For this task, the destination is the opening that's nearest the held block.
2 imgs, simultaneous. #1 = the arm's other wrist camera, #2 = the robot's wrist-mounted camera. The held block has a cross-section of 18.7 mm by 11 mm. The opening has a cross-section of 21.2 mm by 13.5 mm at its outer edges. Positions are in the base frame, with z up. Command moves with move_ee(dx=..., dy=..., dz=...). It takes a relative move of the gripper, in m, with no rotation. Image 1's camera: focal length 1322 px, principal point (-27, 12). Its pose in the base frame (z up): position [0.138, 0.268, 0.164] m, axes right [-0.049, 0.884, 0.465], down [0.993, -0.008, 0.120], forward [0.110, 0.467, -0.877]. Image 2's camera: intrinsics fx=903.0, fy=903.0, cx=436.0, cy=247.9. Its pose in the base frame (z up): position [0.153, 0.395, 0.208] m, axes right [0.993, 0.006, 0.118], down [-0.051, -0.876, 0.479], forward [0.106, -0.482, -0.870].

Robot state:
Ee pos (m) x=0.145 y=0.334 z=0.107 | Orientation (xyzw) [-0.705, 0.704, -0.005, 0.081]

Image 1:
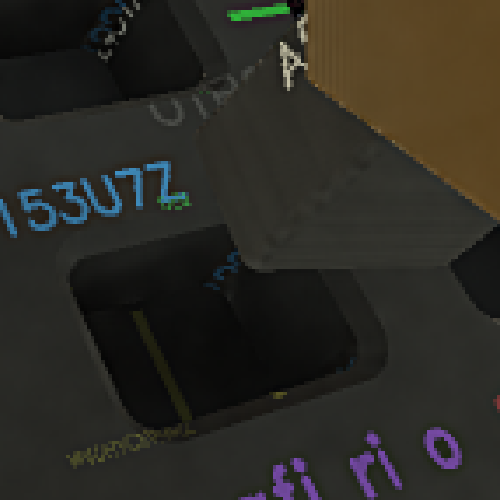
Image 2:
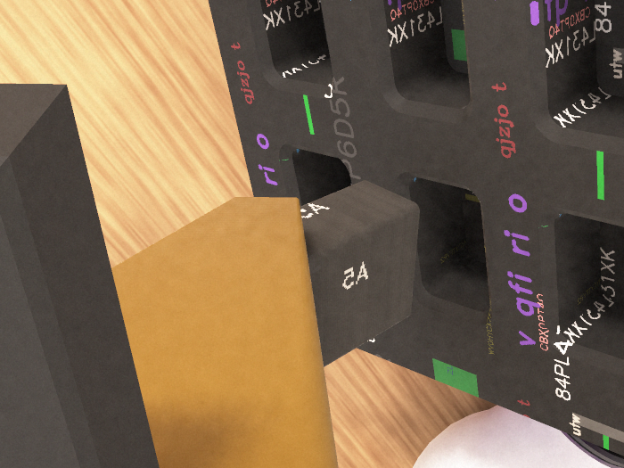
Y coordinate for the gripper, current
0.334

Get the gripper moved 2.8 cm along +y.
move_ee(dx=0.000, dy=0.028, dz=0.000)
